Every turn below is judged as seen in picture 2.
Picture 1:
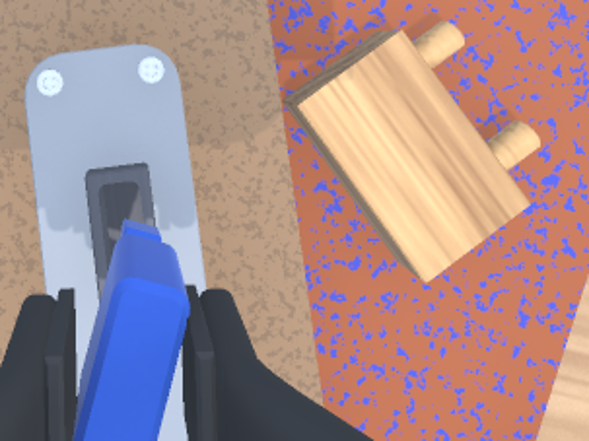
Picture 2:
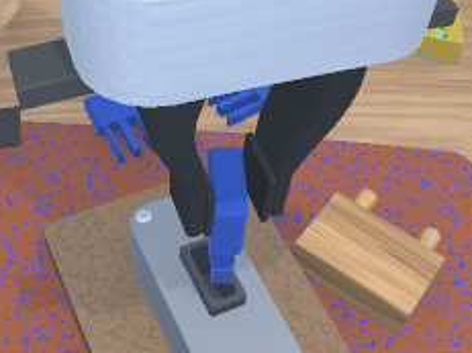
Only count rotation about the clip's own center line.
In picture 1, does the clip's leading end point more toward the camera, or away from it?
away
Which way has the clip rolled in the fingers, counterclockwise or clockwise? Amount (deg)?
17° clockwise
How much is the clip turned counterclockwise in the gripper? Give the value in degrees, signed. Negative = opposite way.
-17
